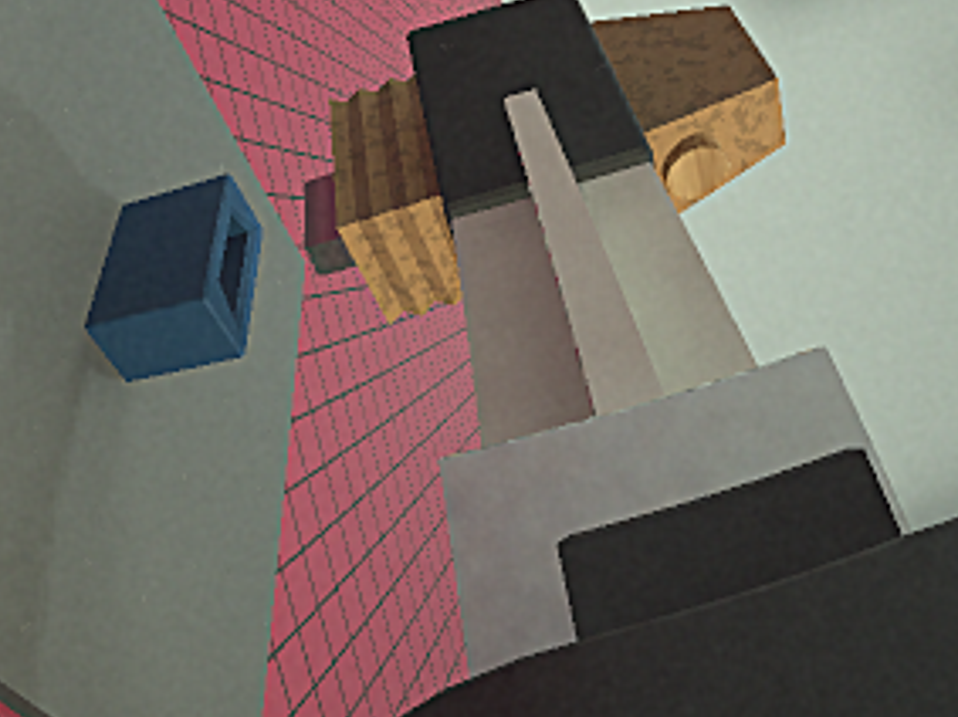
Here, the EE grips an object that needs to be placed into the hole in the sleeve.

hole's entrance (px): [237, 260]
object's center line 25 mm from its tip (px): [501, 162]
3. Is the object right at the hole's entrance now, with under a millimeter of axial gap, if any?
no
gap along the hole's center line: 10.5 mm
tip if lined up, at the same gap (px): [313, 239]
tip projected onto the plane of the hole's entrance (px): [234, 245]
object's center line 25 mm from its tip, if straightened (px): [501, 167]
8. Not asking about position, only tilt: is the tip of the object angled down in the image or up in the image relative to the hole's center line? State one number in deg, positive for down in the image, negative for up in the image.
1
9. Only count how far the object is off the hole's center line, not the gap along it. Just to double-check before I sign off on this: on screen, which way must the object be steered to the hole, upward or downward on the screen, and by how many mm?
Downward, 2.0 mm
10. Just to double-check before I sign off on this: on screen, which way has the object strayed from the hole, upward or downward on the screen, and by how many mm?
Upward, 2.0 mm
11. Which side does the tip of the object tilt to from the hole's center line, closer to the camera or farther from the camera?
closer
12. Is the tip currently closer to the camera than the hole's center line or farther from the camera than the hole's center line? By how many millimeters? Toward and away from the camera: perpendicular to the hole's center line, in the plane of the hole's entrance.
0.5 mm farther
